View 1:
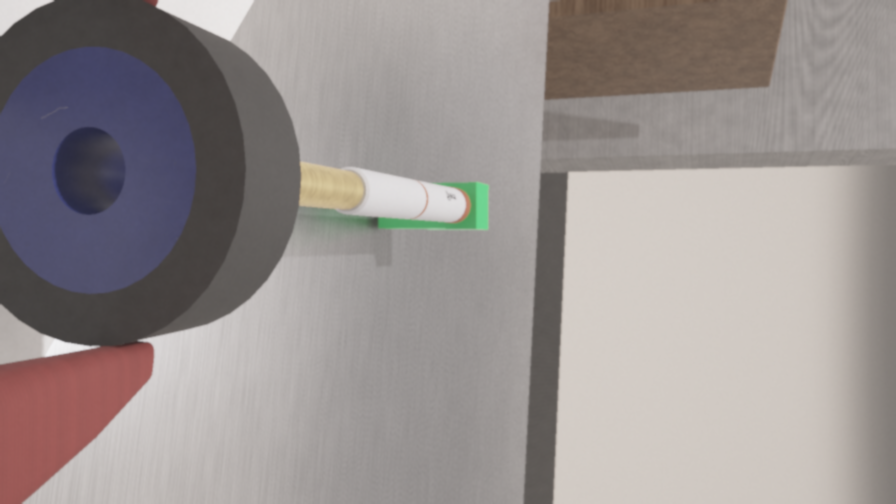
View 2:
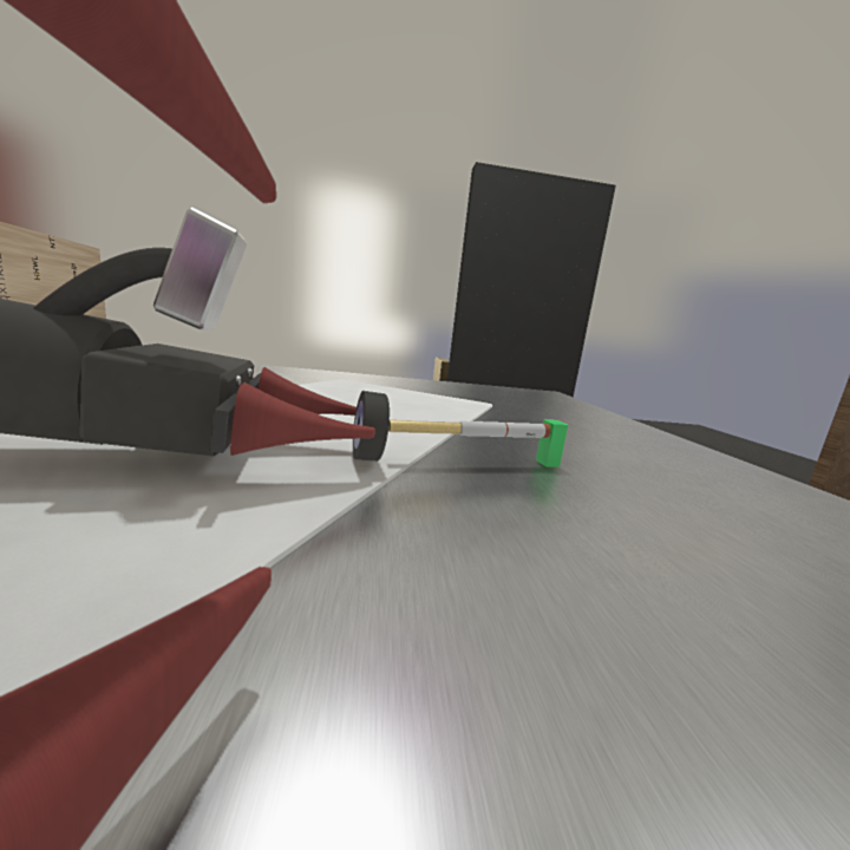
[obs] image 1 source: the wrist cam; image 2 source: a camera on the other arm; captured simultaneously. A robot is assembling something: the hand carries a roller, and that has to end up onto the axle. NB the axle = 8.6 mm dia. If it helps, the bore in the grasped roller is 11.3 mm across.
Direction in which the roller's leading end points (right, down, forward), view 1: [0.26, -0.03, 0.97]
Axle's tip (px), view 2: (388,426)
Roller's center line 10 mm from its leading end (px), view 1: (118,174)
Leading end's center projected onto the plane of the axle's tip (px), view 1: (188,181)
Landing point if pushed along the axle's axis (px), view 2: (389,427)
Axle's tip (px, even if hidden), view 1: (191,168)
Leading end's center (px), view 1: (165,179)
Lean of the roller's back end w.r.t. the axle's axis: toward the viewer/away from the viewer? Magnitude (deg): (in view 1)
5 deg toward
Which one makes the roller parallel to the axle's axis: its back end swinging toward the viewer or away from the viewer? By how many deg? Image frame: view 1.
5 deg away
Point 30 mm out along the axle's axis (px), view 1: (17,143)
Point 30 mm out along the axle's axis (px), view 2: (343,424)
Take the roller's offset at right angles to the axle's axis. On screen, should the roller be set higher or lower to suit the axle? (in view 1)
higher
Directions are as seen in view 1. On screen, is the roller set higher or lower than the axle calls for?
lower
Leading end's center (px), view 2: (381,427)
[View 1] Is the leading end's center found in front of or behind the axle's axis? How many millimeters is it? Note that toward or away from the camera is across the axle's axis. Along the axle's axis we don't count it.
0.2 mm behind
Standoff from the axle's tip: 5.2 mm
